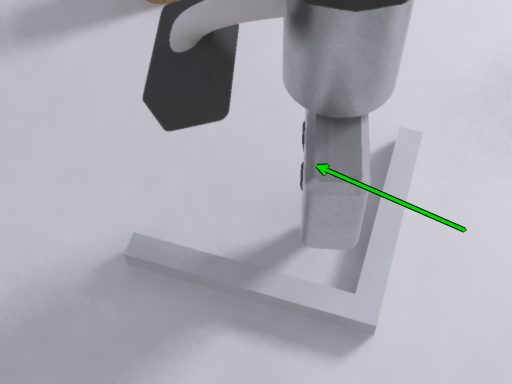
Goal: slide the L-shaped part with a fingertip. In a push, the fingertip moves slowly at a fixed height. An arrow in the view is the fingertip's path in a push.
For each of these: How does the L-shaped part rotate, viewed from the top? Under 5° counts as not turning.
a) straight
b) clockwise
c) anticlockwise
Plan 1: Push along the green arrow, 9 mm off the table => c
